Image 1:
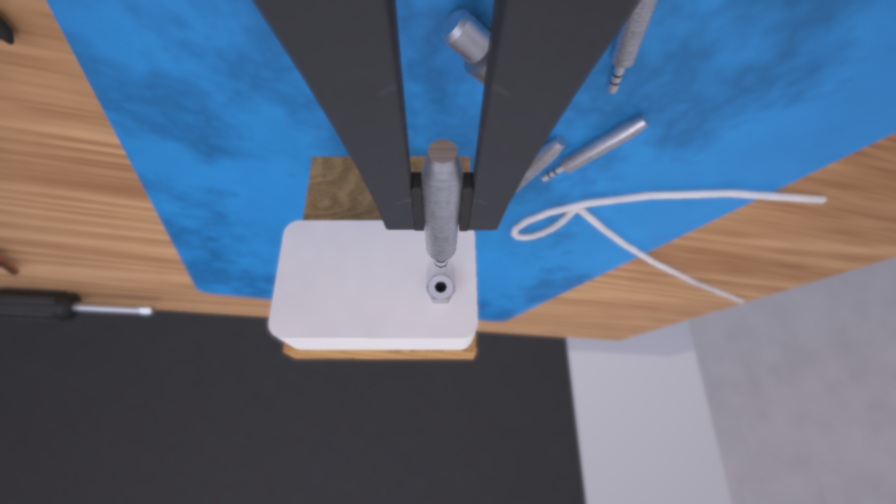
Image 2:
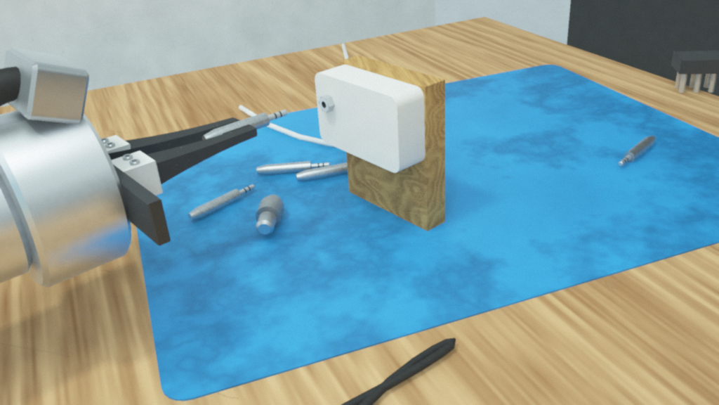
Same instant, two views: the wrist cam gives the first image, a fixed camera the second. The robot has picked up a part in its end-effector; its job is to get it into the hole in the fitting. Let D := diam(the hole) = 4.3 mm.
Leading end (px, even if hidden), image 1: (440, 267)
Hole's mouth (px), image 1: (440, 287)
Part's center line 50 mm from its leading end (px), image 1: (442, 161)
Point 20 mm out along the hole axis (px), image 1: (441, 265)
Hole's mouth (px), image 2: (323, 104)
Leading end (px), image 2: (286, 112)
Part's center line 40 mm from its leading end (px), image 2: (225, 132)
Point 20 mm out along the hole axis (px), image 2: (296, 114)
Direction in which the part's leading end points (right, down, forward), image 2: [0.76, -0.35, 0.55]
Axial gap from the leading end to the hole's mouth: 27 mm
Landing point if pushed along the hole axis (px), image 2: (323, 99)
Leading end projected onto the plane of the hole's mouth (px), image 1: (440, 296)
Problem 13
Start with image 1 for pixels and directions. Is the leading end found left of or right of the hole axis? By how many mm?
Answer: 0 mm
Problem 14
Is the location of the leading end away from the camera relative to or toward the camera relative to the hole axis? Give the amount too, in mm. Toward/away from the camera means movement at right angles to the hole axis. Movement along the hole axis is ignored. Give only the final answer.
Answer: Toward, 3 mm
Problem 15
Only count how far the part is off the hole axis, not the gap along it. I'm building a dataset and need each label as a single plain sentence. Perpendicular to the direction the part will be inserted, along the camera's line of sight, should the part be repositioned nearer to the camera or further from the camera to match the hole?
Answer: It should be repositioned further from the camera.
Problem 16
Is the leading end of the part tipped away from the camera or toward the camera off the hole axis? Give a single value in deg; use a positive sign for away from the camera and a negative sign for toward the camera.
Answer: 0
